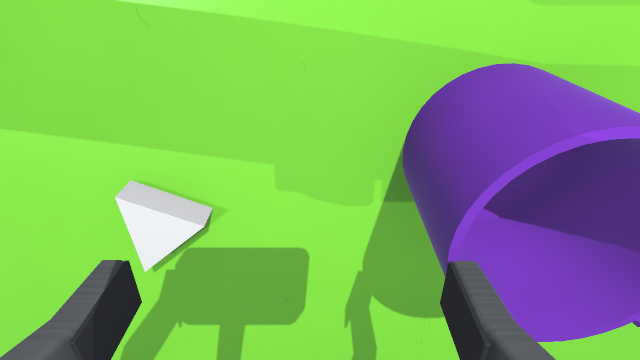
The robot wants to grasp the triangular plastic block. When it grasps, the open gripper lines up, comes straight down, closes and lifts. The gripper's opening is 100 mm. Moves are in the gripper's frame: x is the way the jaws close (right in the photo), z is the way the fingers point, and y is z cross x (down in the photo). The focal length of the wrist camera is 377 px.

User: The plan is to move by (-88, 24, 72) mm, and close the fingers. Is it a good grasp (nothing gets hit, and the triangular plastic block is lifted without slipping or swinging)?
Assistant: Yes
